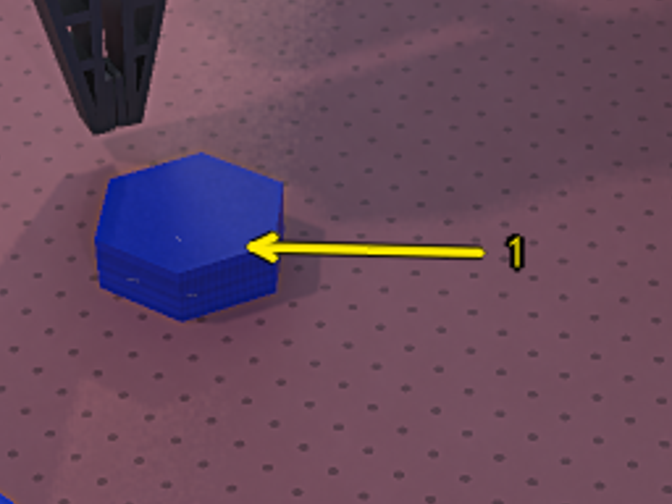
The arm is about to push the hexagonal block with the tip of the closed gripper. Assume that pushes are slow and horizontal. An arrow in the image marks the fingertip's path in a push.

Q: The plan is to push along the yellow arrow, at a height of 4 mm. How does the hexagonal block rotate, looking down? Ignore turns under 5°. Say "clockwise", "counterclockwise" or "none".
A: none
